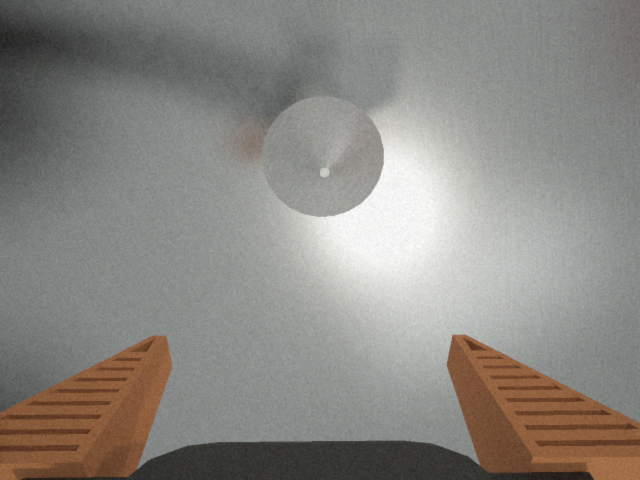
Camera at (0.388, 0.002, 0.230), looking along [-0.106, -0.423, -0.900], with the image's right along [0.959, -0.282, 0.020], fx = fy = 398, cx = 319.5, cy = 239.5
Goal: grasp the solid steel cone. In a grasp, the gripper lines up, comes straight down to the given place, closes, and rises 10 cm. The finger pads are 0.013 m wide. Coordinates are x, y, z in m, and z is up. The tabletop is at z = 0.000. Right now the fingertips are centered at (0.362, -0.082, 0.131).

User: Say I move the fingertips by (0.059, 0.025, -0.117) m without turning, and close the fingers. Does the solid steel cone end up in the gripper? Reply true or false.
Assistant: false

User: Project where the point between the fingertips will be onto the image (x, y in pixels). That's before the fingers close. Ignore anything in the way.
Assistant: (401, 143)
